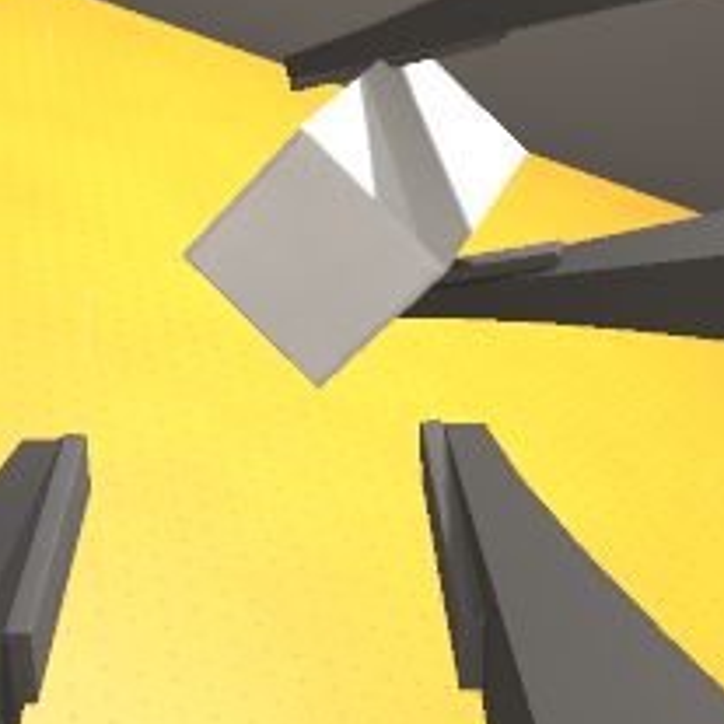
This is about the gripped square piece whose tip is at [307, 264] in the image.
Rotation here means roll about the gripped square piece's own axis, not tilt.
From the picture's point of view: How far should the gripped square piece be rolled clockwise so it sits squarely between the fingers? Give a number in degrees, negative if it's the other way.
31

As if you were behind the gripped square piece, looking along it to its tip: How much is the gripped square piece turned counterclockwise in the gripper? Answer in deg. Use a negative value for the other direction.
-31

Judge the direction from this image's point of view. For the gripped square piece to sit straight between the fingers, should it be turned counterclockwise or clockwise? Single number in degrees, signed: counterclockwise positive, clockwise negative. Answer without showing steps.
-31
